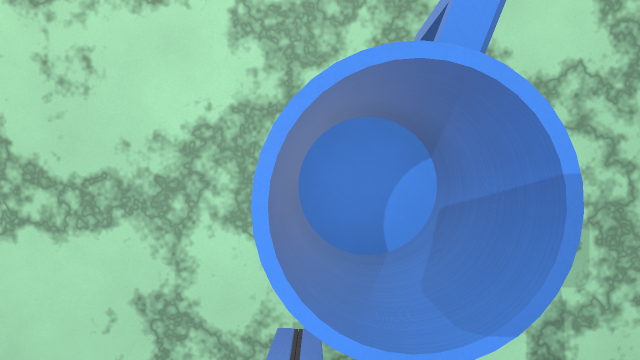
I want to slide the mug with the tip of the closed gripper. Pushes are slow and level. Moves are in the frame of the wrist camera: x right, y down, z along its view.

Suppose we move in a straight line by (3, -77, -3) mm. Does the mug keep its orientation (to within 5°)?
No.

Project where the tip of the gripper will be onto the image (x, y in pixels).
(306, 171)

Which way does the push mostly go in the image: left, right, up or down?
up

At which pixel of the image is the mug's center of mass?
(385, 174)
